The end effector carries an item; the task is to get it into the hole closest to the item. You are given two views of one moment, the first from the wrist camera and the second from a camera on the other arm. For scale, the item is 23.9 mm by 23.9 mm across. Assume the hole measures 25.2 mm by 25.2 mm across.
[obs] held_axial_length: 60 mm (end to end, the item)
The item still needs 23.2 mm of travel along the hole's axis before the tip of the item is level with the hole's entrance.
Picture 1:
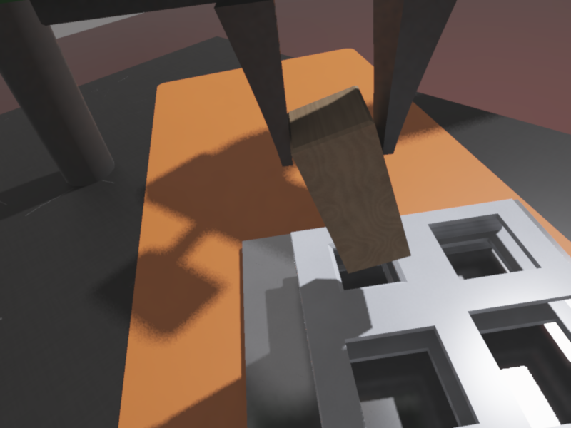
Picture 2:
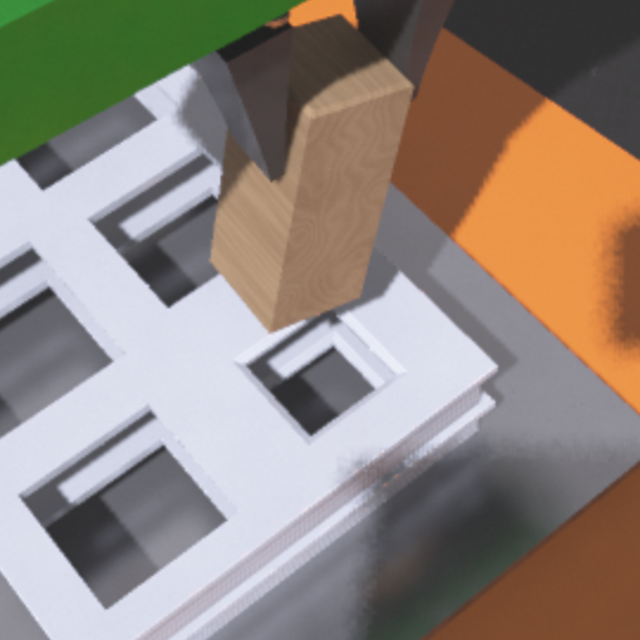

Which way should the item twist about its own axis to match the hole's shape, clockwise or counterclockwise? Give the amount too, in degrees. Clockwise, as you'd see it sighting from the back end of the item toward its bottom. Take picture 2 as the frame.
4° counterclockwise

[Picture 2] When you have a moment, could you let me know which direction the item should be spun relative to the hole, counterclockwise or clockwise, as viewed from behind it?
Counterclockwise

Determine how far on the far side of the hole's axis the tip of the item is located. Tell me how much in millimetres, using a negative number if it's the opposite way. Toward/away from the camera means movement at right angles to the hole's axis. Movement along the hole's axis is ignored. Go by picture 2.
+8.8

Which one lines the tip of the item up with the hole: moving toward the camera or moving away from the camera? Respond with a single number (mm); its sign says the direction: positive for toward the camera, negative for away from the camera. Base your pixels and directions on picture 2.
+8.8

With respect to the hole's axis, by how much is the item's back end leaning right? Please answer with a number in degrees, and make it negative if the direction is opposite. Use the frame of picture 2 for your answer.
+14

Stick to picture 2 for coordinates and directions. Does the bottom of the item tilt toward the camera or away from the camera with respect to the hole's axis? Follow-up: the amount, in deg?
8° toward

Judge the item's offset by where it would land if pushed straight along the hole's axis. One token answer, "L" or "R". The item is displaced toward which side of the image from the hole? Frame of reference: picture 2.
L

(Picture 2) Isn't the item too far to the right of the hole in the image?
No
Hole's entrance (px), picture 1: (365, 262)
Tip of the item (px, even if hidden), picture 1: (372, 242)
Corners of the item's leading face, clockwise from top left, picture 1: (342, 231), (393, 215), (408, 256), (351, 272)
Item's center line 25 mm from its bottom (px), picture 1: (356, 199)
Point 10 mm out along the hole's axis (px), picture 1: (365, 247)
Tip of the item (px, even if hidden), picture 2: (284, 282)
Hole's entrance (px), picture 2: (319, 366)
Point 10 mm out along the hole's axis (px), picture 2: (315, 343)
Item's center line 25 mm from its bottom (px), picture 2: (300, 198)
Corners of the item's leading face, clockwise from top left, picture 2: (215, 265), (297, 234), (353, 298), (270, 332)
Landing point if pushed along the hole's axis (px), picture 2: (294, 337)
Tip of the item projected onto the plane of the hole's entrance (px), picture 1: (370, 279)

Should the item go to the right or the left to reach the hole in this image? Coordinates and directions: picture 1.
The left

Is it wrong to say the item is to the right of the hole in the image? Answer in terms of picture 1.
No

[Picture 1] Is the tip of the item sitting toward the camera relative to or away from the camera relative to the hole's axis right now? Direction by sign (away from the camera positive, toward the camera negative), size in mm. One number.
-9.6

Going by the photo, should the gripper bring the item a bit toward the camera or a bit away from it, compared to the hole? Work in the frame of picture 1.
A bit away from the camera, 9.6 mm.
